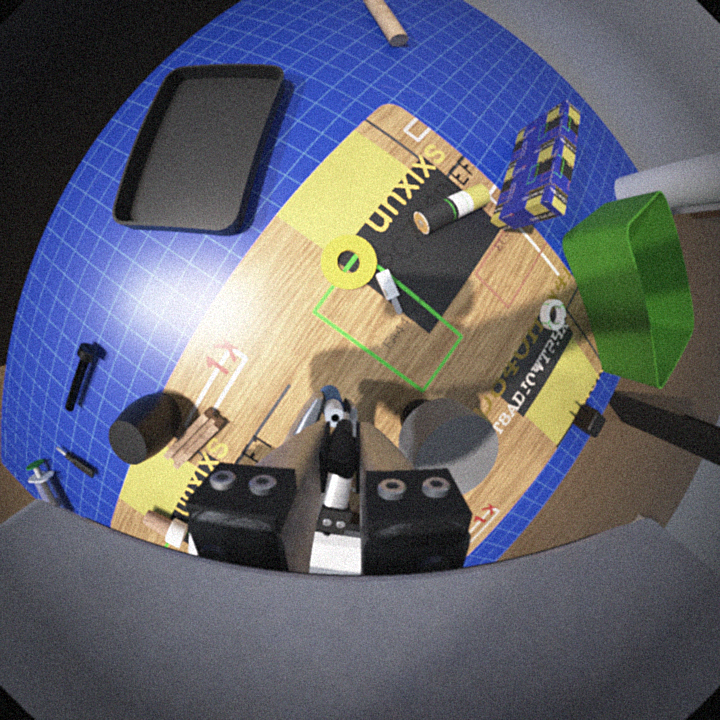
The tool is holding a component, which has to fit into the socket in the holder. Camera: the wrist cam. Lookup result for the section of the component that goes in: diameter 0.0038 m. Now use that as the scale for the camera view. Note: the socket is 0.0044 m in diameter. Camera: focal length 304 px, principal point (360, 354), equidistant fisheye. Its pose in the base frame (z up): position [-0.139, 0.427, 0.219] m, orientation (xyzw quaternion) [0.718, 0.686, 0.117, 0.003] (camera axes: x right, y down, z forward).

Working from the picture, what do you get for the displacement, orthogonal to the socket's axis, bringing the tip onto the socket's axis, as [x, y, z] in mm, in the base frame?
[3.5, -4.7, 0.0]
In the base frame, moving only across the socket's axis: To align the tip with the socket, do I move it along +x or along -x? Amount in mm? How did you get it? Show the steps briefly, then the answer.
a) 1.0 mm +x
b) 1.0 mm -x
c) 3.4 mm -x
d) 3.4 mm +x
Move right ≈ -5.3 mm, along [-0.22, 0.98, -0.01]
Move to the far side ≈ 2.3 mm, along [0.98, 0.22, -0.01]
x: -5.3 × -0.22 + 2.3 × 0.98 = 3.4 mm
Final answer: d
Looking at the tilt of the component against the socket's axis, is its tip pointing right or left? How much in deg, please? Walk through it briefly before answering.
Tip at (345, 415)
50 mm back along its center line: (340, 466)
If it were straight, that would be at (364, 468)
The difference has a component of 22.6 px left
At about 2.99 px/mm, that's 22.6 / 2.99 = 7.6 mm
Its rear end leans asin(7.6 / 50) = 9° that way, so its tip points right
Final answer: 9 degrees right
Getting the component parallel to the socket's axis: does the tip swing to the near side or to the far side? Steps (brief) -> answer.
If it were straight, the component would be seen about 23° from end-on
It's seen about 20° from end-on
Its rear end leans 23 - 20 = 3° to the near side, so its tip points to the far side
Final answer: Near side
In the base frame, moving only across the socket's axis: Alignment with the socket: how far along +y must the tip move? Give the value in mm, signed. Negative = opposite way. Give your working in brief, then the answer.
Move right ≈ -5.3 mm, along [-0.22, 0.98, -0.01]
Move to the far side ≈ 2.3 mm, along [0.98, 0.22, -0.01]
y: -5.3 × 0.98 + 2.3 × 0.22 = -4.7 mm
Final answer: -4.7
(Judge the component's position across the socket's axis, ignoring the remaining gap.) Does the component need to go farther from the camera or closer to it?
Farther from the camera, by 2.3 mm.
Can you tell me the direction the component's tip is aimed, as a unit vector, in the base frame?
[0.03, 0.15, -0.99]
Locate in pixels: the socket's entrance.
(335, 418)
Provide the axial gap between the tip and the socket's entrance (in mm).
6.4
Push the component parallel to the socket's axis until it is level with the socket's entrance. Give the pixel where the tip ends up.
(344, 411)
